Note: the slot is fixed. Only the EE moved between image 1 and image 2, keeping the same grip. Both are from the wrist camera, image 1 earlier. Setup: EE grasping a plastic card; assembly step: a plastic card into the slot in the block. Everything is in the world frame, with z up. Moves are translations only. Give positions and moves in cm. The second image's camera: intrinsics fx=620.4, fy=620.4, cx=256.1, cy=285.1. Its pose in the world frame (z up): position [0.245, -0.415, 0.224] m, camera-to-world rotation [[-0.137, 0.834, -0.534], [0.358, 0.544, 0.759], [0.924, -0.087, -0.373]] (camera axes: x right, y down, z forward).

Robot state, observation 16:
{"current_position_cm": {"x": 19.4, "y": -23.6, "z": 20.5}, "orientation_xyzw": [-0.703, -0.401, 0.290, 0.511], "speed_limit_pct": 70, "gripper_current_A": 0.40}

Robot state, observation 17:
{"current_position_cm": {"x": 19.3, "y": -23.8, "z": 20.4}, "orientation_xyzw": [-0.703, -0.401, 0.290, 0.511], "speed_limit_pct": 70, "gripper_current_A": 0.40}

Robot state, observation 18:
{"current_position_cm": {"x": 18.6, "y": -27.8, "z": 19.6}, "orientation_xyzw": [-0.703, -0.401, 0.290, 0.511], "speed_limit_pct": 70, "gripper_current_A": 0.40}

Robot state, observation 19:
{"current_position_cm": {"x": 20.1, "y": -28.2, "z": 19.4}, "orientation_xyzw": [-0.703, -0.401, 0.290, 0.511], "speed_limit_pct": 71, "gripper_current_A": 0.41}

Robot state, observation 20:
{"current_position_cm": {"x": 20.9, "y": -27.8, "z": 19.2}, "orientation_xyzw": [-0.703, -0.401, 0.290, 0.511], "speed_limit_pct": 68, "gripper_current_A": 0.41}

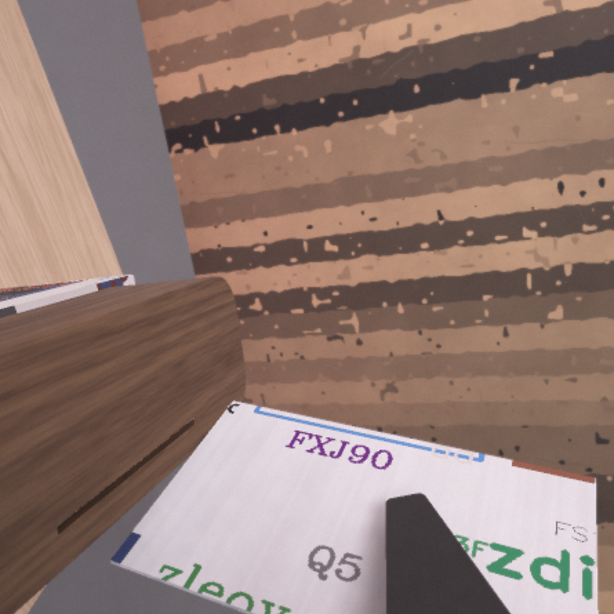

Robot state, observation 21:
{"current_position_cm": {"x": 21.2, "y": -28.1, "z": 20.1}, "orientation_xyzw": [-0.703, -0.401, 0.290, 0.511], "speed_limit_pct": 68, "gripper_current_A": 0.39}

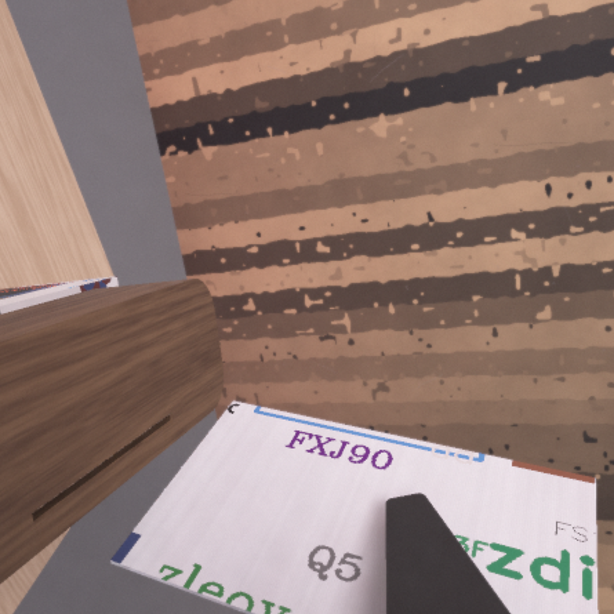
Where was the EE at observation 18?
{"x": 18.6, "y": -27.8, "z": 19.6}
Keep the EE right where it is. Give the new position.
{"x": 21.2, "y": -28.1, "z": 20.1}
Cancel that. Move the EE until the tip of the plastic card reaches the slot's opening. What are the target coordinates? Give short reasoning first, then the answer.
Now at {"x": 21.2, "y": -28.1, "z": 20.1}
Move by {"x": 0.0, "y": -0.7, "z": -1.4}
x: 21.2 + 0.0 = 21.2
y: -28.1 - 0.7 = -28.8
z: 20.1 - 1.4 = 18.7
Answer: {"x": 21.2, "y": -28.8, "z": 18.7}
